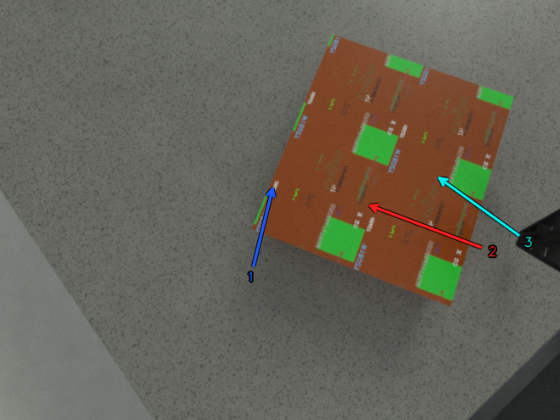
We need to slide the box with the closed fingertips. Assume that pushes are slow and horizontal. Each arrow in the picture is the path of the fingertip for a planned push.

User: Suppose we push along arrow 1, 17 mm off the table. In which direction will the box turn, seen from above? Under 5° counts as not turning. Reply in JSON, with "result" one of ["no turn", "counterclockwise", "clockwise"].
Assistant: {"result": "clockwise"}
